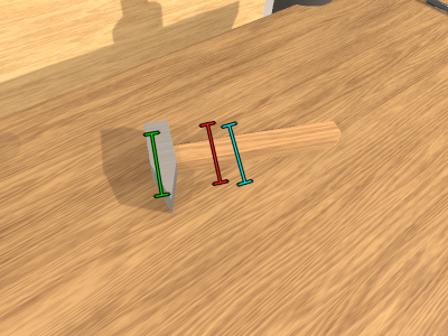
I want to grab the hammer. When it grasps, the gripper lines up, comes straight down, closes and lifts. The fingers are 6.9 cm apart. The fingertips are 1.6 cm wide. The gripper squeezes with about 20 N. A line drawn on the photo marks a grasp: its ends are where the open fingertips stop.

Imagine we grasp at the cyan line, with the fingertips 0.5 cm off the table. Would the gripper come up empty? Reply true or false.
false
